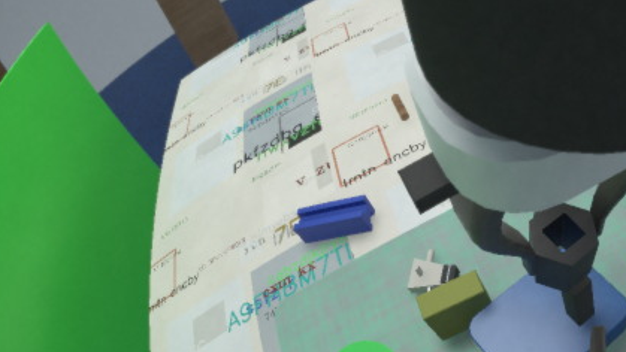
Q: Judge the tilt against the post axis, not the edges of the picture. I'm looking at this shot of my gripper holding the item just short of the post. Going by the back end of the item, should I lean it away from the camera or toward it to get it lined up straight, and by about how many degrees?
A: Away from the camera, 8°
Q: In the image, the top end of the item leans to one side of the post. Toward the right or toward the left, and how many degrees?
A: Toward the right, 8°
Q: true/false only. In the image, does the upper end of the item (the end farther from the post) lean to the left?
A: false
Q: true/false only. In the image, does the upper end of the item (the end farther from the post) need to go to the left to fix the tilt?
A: true
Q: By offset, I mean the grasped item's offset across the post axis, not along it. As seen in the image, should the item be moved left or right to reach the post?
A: Right
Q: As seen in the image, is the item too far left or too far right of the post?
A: Too far left
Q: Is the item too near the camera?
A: Yes
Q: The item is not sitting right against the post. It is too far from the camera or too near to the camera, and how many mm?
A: Too near to the camera, by 1.7 mm.
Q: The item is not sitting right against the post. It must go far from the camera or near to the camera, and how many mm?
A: Far from the camera, by 1.7 mm.
